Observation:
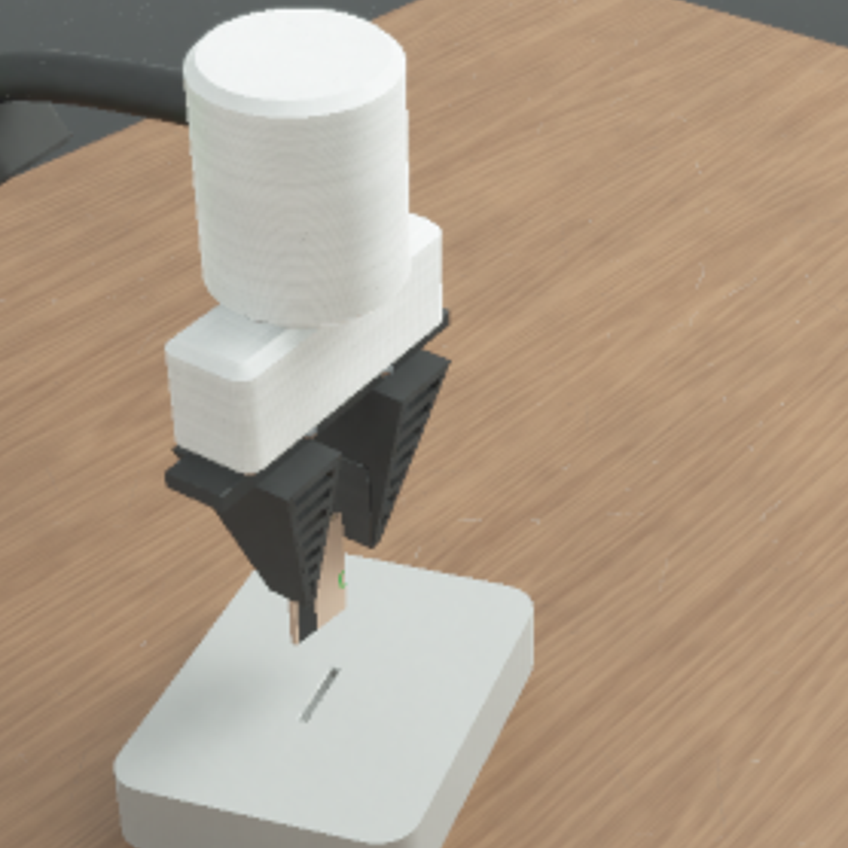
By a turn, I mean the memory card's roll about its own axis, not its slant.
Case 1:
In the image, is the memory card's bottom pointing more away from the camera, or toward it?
Away
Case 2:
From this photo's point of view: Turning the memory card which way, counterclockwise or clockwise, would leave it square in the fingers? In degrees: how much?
2° clockwise
